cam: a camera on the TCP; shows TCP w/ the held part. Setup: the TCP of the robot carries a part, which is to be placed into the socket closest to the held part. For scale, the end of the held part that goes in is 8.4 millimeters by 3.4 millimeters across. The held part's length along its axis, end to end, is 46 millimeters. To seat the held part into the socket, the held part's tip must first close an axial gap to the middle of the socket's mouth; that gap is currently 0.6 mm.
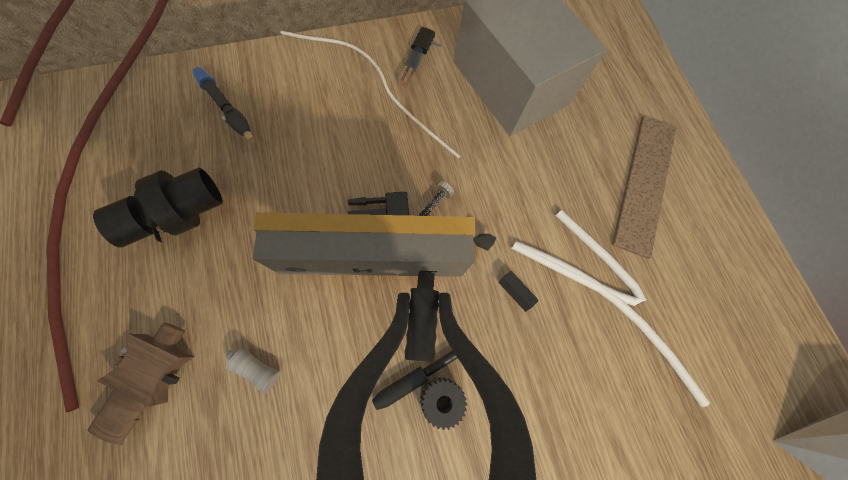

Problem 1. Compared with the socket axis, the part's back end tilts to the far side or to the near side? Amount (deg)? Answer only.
3.6° to the near side

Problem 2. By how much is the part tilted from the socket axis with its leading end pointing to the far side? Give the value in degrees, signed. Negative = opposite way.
3.6

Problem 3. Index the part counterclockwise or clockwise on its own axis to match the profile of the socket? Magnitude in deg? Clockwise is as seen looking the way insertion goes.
Can't tell exactly from this view: somewhere between 8.0° clockwise and 23.0° counterclockwise. I'd look again from closer, or from another side.

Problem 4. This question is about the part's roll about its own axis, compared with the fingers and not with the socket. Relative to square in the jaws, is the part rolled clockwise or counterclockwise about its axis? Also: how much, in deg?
Hard to tell from this view: somewhere between 48.0° clockwise and 17.0° clockwise. I'd look again from closer, or from another side.

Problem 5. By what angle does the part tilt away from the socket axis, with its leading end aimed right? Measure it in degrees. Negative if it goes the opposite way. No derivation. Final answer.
4.5

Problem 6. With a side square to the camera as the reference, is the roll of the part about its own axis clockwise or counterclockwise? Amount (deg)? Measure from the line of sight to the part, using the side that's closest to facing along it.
Hard to tell from this view: probably between 27.0° clockwise and 4.0° counterclockwise. A closer look or another angle would help.

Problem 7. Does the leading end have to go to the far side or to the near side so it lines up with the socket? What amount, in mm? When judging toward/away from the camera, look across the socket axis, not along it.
Can't tell exactly from this view: somewhere between 4.0 mm to the near side and 8.0 mm to the far side. A closer look or another angle would help.

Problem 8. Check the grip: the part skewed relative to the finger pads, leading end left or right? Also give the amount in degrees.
4.5° right
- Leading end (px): (426, 272)
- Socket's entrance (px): (428, 271)
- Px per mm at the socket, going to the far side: 0.4
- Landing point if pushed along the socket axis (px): (426, 271)
